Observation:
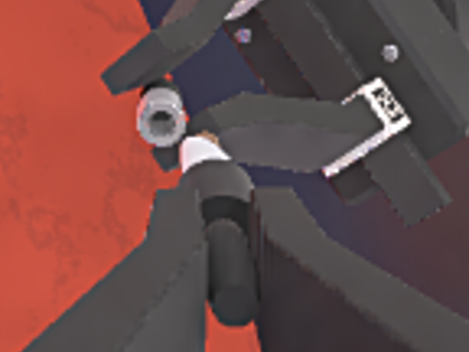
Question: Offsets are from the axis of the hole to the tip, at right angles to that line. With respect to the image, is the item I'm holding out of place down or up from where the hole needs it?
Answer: down
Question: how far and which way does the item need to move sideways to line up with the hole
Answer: 9 mm left
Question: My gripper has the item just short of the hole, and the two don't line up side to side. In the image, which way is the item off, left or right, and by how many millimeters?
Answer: Right, 9 mm
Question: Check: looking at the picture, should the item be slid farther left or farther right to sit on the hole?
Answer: Farther left
